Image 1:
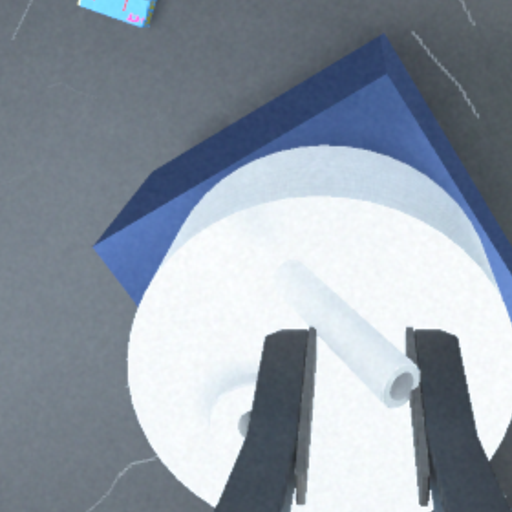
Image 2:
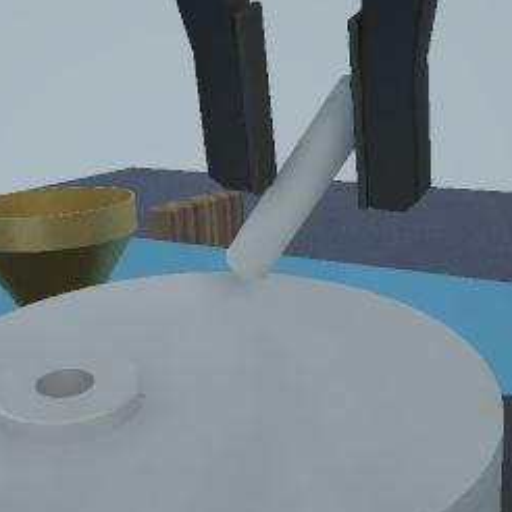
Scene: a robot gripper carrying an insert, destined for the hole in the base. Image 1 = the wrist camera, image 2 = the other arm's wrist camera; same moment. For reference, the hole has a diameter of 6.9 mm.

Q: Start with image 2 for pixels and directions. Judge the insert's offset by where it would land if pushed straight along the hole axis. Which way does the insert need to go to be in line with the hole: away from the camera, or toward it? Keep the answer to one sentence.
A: It needs to go toward the camera.

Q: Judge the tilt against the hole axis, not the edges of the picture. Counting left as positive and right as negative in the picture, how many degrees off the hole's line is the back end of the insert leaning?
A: -27.6°

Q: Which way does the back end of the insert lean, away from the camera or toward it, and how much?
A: Toward the camera, 20.7 degrees.

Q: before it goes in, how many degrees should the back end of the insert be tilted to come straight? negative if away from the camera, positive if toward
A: -20.7°

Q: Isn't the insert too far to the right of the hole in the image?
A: Yes

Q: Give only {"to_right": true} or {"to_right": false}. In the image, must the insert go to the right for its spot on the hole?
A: {"to_right": false}
